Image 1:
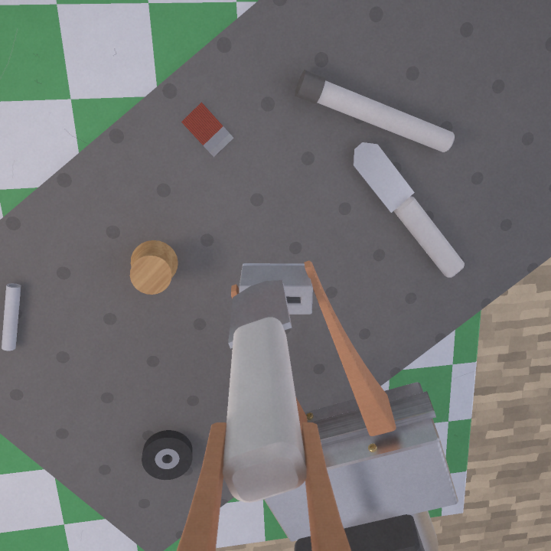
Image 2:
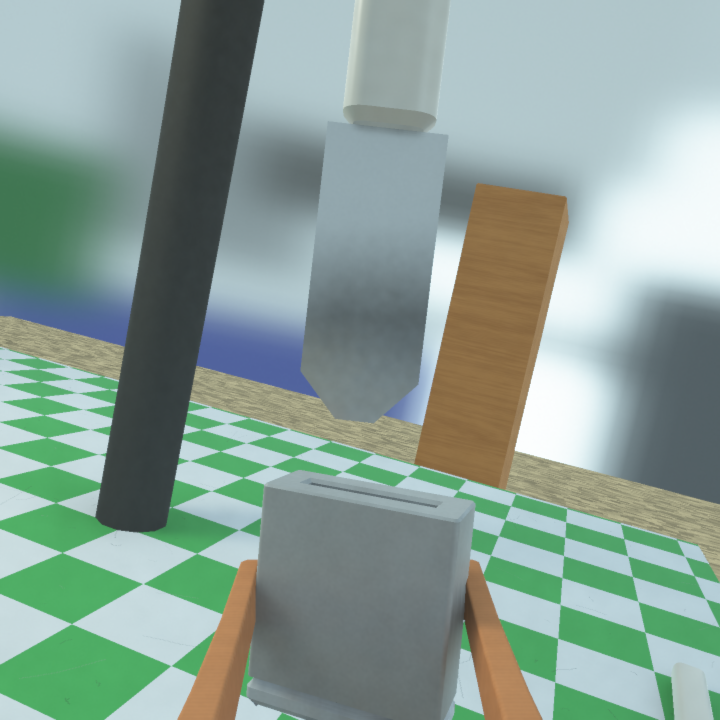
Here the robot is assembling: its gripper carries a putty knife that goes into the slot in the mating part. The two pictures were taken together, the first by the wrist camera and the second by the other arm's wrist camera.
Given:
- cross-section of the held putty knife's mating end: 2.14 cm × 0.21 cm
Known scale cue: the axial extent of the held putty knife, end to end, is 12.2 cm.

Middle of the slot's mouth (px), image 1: [275, 300]
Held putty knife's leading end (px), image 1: [258, 284]
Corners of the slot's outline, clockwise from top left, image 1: [250, 297], [301, 297], [300, 303], [250, 303]
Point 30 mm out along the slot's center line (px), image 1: [277, 327]
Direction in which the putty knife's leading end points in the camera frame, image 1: [-0.04, -0.30, 0.95]
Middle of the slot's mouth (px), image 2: [370, 492]
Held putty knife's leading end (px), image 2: [354, 420]
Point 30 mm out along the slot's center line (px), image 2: [387, 309]
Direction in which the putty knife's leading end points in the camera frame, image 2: [-0.11, 0.99, 0.06]
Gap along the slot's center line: 9.7 mm
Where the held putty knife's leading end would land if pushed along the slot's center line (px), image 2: [349, 472]
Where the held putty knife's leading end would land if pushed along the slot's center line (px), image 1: [258, 277]

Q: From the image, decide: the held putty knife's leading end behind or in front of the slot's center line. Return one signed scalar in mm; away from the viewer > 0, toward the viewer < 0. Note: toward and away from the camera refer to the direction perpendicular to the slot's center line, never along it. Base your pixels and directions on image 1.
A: -10.8

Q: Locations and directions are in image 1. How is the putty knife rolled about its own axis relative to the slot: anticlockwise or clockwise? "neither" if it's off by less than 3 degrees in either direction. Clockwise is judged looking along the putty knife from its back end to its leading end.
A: Anticlockwise

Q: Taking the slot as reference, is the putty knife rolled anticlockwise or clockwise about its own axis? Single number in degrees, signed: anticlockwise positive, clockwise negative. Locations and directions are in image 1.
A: 20

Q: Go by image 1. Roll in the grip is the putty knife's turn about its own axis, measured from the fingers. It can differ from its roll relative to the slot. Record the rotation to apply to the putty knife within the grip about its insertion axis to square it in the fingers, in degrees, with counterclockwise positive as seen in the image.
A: -20°

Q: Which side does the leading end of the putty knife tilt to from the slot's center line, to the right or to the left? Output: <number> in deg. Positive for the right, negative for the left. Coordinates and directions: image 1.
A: -1

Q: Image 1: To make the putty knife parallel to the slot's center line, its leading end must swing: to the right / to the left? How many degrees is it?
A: Right, 1 degree

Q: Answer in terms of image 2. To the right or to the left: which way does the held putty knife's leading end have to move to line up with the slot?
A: Right

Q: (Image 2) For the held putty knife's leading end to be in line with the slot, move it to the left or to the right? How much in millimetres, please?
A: Right, 3.8 mm
